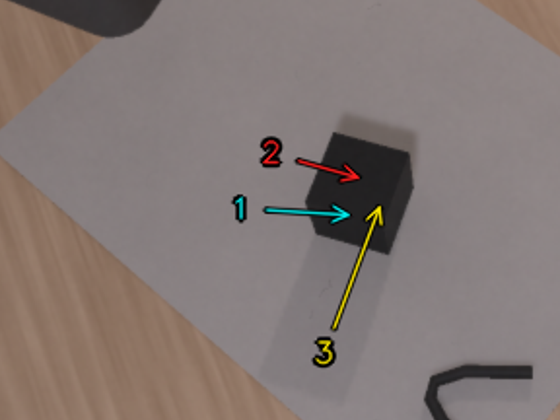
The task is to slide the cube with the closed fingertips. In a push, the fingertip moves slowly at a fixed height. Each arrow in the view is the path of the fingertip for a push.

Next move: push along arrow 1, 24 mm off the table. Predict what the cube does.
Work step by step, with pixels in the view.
The push goes from (266, 210) to (348, 214).
In the view, it goes mostly right.
The center of mass is at (361, 194). Projected to the push's height, it's at (360, 188).
The push's line passes below the center of mass.
Pushing right, below the center of mass, turns it counterclockwise.
Answer: It slides, and turns counterclockwise by about 25° (seen from above).
